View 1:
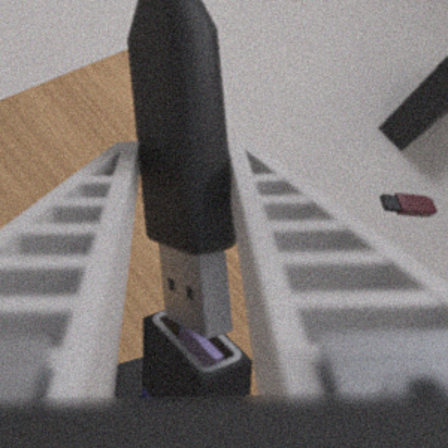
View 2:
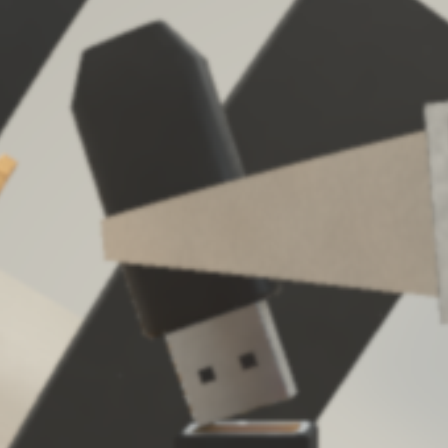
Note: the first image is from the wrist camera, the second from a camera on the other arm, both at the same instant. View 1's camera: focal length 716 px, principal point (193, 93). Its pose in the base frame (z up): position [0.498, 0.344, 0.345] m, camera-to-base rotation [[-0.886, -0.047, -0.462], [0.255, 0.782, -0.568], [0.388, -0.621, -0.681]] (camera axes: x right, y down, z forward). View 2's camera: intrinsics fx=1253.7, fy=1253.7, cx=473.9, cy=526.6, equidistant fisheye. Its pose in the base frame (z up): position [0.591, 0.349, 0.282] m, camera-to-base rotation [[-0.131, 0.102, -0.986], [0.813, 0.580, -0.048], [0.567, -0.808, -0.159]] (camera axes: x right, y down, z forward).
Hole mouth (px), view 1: (195, 336)
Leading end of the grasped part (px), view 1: (198, 324)
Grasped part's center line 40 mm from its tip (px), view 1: (171, 45)
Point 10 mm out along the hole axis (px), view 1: (198, 276)
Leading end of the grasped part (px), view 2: (247, 411)
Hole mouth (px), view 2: (247, 428)
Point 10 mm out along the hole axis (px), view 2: (244, 344)
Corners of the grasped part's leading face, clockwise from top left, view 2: (196, 429), (206, 423), (297, 393), (290, 398)
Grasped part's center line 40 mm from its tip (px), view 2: (142, 95)
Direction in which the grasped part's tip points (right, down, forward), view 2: [0.31, 0.93, 0.21]
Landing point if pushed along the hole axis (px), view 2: (248, 427)
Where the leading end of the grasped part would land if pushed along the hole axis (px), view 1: (197, 335)

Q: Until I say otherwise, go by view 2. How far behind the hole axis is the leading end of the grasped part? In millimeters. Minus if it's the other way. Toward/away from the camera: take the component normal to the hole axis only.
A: 0

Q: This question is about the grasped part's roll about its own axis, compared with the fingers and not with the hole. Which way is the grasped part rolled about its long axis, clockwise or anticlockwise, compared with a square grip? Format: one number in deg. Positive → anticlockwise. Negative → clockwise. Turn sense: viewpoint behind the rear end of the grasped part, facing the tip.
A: 29.3

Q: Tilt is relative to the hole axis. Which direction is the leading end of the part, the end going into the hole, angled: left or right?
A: right

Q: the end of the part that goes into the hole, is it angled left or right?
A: right

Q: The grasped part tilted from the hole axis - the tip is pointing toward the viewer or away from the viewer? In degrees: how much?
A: Toward, 6.2 degrees

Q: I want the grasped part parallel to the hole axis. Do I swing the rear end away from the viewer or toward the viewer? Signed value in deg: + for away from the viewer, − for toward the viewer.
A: -6.2

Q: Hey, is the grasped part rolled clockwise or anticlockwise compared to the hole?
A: Clockwise

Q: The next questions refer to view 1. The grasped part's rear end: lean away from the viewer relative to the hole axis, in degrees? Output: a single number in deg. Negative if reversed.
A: 16.4

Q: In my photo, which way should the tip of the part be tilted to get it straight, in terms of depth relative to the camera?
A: Away from the camera
